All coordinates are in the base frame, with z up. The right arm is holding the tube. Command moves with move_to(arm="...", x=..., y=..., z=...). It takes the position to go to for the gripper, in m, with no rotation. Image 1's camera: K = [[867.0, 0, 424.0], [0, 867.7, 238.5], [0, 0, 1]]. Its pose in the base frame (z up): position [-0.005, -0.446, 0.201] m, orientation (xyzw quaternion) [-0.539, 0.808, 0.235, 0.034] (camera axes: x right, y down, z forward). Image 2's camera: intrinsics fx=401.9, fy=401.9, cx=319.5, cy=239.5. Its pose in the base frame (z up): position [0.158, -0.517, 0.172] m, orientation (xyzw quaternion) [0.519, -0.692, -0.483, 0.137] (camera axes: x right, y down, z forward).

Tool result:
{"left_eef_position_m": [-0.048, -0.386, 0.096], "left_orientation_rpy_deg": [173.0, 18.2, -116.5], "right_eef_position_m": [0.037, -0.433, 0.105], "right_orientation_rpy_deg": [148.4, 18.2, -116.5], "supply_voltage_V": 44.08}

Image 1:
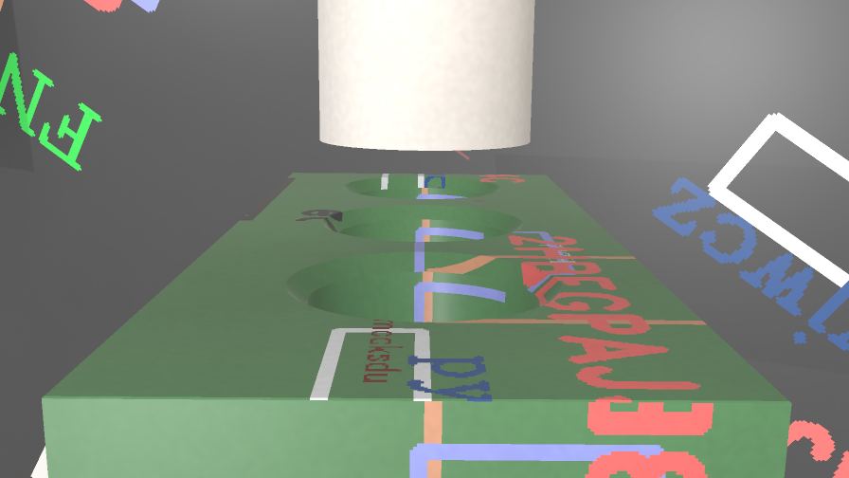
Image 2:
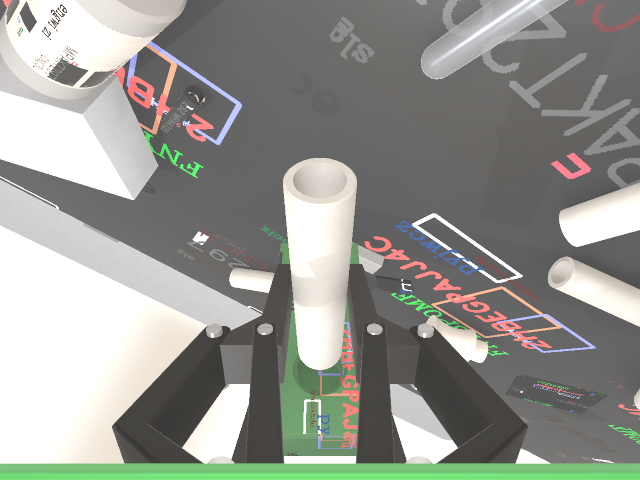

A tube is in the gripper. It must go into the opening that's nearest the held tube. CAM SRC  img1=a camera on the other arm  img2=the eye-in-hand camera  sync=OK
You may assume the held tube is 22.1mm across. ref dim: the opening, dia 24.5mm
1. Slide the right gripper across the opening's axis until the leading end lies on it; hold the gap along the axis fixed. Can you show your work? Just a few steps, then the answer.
Now at [0.037, -0.433, 0.105]
Move by [0.000, -0.001, 0.004]
x: 0.037 + 0.000 = 0.037
y: -0.433 - 0.001 = -0.434
z: 0.105 + 0.004 = 0.109
So: move_to(arm="right", x=0.037, y=-0.434, z=0.109)
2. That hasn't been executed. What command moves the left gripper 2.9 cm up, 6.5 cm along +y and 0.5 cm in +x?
move_to(arm="left", x=-0.043, y=-0.321, z=0.125)
